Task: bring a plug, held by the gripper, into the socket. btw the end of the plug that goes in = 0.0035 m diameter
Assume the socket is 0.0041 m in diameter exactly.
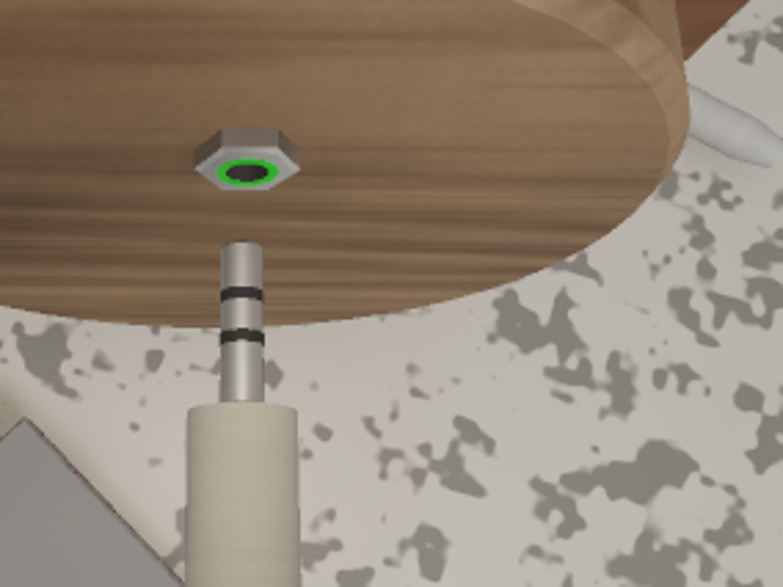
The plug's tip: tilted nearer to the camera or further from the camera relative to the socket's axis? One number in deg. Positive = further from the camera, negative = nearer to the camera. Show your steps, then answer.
If it were straight, the plug would be seen about 70° from end-on
It's seen about 68° from end-on
Its back end leans 70 - 68 = 2° nearer to the camera, so its tip points further from the camera
Answer: +2

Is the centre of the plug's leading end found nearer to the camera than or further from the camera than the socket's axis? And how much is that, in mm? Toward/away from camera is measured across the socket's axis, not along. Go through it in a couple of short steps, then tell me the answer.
Tip at (241, 244), socket at (247, 172)
Gap along the axis ≈ 10.4 mm
Pushed straight in, it lands at (240, 130)
Its miss has a component of 42.5 px nearer to the camera
Scale that way ≈ 5.04 px/mm
Offset = 42.5 / 5.04 = 8.4 mm
Answer: nearer, 8.4 mm
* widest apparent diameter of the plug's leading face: 29 px
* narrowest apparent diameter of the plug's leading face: 11 px
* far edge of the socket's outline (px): (247, 181)
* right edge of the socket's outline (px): (268, 172)
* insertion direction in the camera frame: [0.01, -0.97, 0.23]
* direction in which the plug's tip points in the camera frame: [0.01, -0.97, 0.26]
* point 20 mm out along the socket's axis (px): (249, 377)
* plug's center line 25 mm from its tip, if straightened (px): (244, 558)
